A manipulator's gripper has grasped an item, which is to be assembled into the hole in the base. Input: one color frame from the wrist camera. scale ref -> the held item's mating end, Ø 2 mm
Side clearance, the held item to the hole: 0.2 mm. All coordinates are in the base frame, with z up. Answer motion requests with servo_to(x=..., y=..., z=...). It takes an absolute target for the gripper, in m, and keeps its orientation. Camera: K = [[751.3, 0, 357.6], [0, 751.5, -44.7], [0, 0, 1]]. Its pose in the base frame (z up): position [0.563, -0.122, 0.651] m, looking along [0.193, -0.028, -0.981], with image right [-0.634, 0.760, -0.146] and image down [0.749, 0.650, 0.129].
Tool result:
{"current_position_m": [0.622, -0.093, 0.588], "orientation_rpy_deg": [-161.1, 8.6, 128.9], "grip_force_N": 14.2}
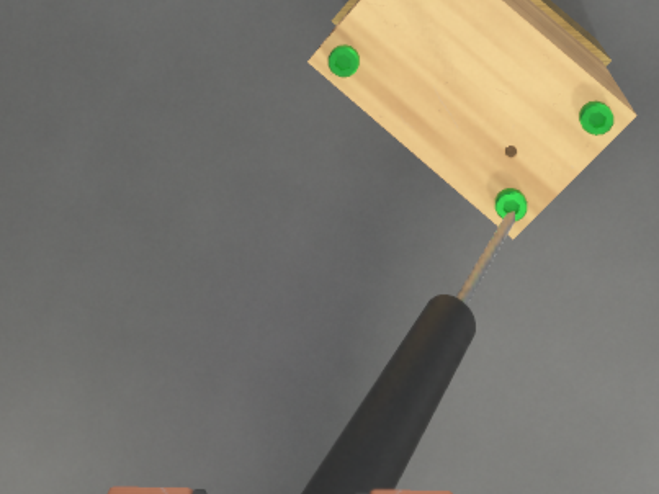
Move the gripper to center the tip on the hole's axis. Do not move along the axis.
servo_to(x=0.616, y=-0.098, z=0.588)

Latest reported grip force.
14.2 N
